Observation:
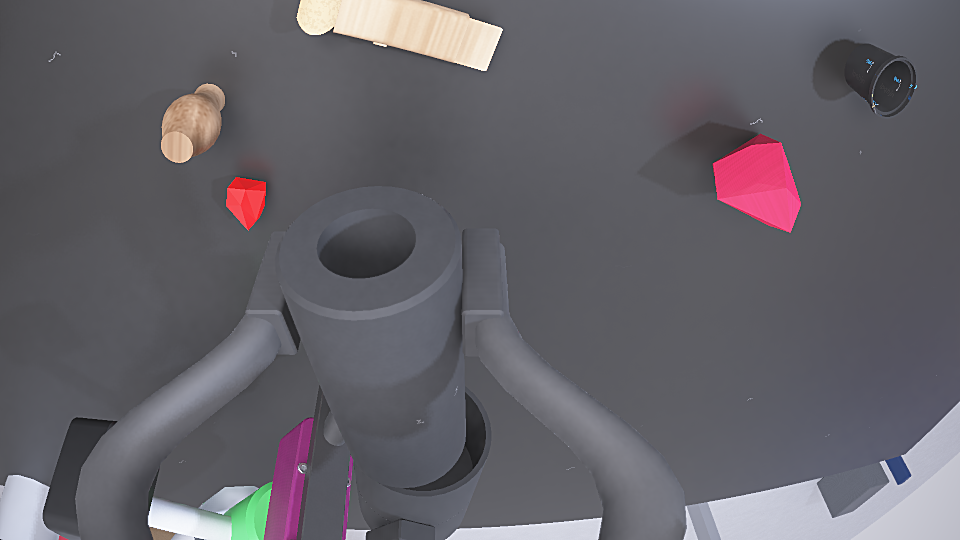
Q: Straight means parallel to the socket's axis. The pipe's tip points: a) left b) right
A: b
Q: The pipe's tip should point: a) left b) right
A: a
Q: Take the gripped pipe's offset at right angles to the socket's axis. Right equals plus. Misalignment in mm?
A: -3.8 mm
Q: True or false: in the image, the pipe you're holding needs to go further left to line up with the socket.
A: False
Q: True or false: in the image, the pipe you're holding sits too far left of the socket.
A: True
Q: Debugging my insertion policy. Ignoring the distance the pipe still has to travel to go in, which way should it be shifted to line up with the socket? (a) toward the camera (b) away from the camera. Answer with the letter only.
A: b
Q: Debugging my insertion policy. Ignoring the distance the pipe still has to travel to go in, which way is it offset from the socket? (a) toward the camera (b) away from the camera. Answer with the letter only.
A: a
